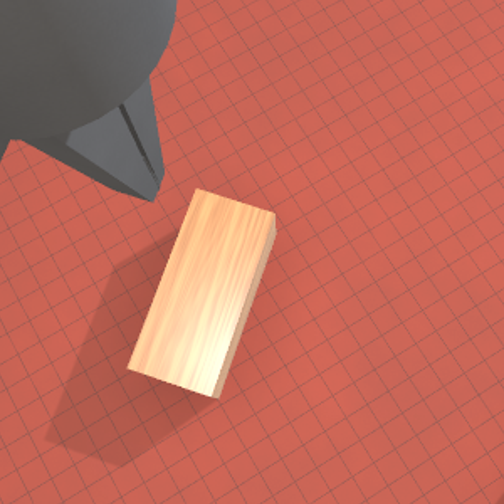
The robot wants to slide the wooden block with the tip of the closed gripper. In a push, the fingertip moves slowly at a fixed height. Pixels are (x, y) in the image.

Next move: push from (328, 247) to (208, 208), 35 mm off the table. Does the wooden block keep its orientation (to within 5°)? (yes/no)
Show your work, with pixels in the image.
In the image, it goes mostly left.
The center of mass is at (207, 295). Projected to the push's height, it's at (204, 290).
The push's line passes above the center of mass.
Pushing left, above the center of mass, turns it counterclockwise.
Answer: no
